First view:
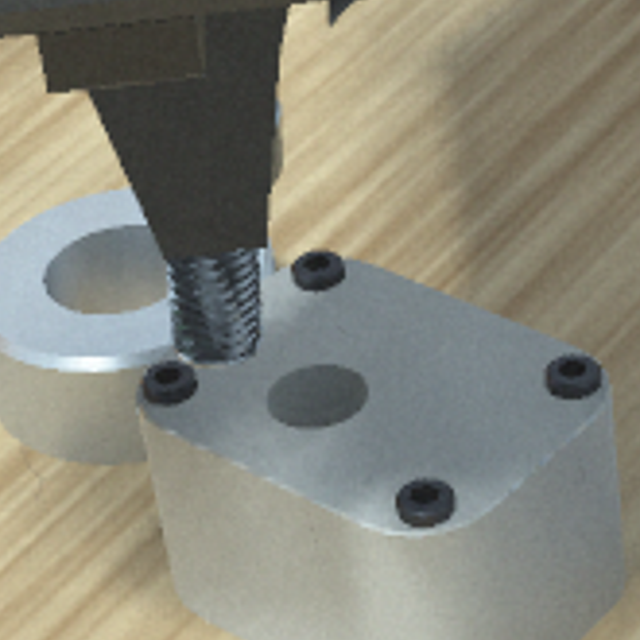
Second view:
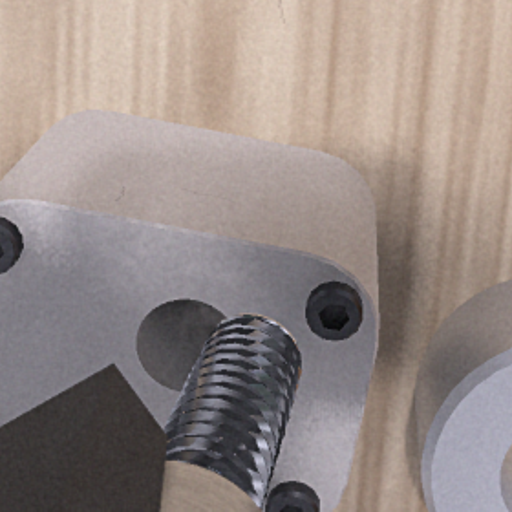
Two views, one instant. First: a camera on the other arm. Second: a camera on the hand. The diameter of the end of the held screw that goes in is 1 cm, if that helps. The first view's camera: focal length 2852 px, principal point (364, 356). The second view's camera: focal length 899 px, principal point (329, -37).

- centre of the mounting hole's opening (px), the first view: (317, 396)
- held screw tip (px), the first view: (217, 341)
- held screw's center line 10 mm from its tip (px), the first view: (213, 268)
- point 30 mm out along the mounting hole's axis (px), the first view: (280, 165)
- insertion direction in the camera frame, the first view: [0.11, 0.79, 0.60]
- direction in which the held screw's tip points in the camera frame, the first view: [0.01, 0.76, 0.65]
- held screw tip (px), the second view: (254, 356)
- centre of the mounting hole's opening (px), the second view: (187, 346)
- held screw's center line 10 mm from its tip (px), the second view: (227, 426)
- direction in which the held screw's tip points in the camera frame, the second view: [0.15, -0.19, 0.97]
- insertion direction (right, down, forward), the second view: [0.04, -0.19, 0.98]
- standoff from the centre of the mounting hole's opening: 8.6 mm
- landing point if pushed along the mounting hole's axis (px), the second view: (263, 307)
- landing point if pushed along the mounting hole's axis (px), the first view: (228, 404)
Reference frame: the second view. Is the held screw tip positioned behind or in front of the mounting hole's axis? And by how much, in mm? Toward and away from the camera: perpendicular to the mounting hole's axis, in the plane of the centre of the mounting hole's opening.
6.8 mm in front
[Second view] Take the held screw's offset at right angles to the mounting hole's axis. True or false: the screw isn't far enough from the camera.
True
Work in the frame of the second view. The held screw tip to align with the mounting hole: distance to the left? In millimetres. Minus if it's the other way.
+6.9
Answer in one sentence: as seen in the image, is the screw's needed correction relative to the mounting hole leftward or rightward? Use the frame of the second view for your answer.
Its needed correction is leftward.
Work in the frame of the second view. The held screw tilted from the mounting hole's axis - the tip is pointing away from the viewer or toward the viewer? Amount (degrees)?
1.7° toward
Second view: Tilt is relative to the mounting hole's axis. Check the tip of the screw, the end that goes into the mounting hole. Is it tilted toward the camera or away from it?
Toward the camera
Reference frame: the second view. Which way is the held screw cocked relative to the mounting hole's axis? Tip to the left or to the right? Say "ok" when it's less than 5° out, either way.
right
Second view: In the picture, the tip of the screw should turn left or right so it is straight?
left
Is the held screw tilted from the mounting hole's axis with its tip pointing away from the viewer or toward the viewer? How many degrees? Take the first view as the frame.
4.0° away
